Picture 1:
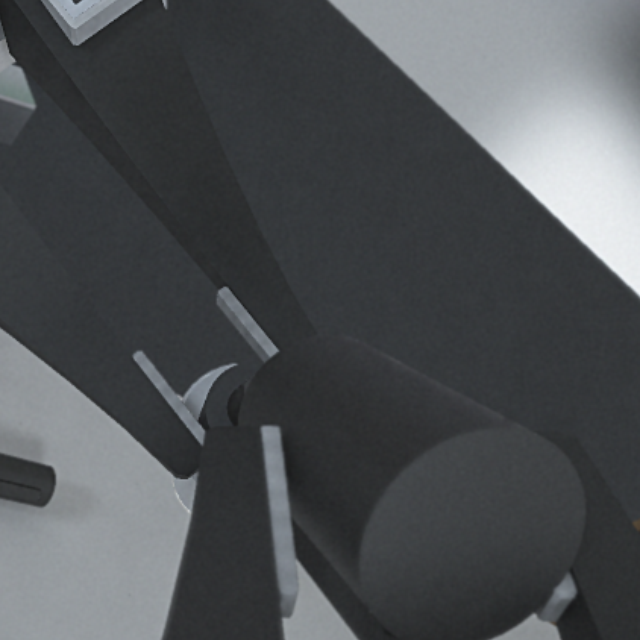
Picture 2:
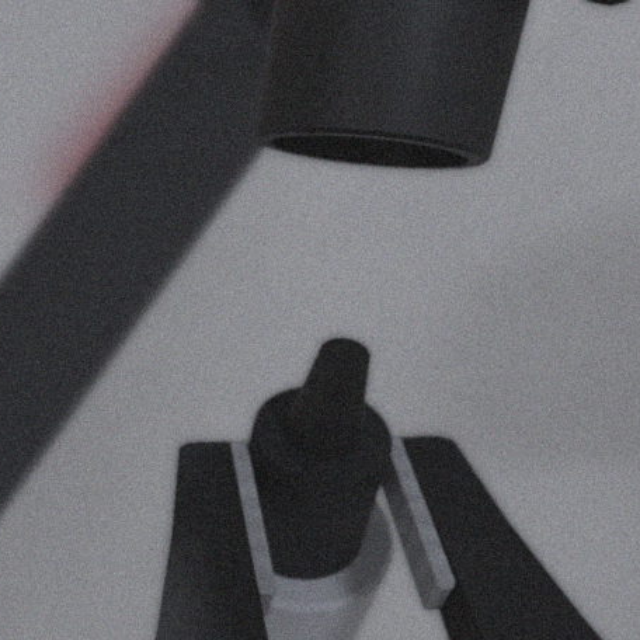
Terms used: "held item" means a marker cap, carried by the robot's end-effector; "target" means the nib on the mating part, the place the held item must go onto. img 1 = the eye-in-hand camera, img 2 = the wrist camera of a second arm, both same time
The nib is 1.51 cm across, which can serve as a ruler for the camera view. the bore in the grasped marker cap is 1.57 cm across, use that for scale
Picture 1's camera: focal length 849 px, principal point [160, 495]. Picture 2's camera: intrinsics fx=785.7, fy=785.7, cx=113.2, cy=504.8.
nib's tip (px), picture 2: [345, 353]
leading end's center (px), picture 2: [366, 152]
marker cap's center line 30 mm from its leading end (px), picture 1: [456, 530]
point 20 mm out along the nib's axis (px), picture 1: [281, 341]
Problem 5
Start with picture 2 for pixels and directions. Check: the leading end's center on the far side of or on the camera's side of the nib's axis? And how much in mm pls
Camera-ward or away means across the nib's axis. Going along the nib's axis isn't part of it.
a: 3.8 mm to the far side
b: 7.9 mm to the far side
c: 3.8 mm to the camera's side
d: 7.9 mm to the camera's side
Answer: b
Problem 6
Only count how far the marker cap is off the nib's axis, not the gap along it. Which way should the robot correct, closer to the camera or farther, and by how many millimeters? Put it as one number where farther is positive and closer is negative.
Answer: -7.9 mm
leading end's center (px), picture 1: [318, 417]
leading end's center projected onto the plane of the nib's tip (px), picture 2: [330, 296]
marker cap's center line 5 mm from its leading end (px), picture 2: [380, 84]
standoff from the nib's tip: 14.0 mm
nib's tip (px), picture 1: [261, 390]
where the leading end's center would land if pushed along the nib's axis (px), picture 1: [299, 442]
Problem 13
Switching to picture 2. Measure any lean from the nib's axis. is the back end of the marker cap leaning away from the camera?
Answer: yes
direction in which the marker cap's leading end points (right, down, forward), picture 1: [-0.20, -0.38, 0.90]
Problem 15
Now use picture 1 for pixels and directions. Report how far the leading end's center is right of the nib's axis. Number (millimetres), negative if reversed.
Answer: 4.7
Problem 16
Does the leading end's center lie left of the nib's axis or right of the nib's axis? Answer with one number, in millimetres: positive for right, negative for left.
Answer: 4.7
